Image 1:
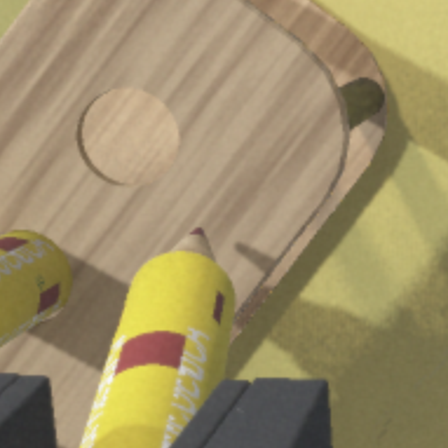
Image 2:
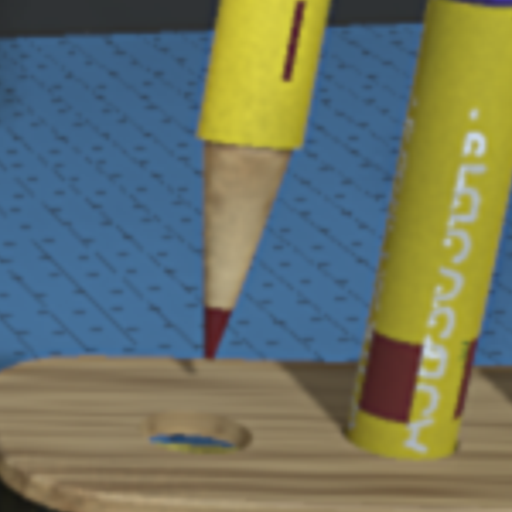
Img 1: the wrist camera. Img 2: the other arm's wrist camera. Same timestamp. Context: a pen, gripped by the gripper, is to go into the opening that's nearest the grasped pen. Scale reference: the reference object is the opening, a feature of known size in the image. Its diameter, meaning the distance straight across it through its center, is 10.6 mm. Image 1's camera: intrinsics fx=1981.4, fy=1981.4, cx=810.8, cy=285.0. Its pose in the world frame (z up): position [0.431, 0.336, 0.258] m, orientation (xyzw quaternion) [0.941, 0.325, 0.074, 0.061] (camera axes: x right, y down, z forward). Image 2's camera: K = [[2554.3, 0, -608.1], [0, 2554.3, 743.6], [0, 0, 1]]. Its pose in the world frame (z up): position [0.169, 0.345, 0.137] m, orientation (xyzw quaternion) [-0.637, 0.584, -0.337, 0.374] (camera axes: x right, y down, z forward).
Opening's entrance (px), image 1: x=127, y=137
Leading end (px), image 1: x=198, y=231
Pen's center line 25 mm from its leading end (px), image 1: x=179, y=313
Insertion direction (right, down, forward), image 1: [-0.10, -0.16, 0.98]
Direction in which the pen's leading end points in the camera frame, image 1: [-0.21, -0.34, 0.92]
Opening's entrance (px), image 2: x=195, y=432
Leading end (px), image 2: x=208, y=358
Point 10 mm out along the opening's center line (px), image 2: x=211, y=333
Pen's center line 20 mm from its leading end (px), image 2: x=246, y=153
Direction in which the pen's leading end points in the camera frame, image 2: [-0.08, 0.95, 0.31]
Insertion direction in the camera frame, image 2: [0.01, 0.87, 0.49]
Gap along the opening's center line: 3.0 mm
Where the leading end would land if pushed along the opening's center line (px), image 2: x=204, y=386
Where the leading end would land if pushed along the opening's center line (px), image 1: x=204, y=227

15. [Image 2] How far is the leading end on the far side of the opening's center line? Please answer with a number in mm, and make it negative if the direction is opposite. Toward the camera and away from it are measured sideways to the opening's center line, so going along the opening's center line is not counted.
12.3

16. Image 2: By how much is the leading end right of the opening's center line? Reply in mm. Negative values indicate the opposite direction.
0.1

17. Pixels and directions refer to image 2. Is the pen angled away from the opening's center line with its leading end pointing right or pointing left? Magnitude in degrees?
1° left

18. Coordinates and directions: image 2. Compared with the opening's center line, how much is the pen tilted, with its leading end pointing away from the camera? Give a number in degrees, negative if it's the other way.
-12
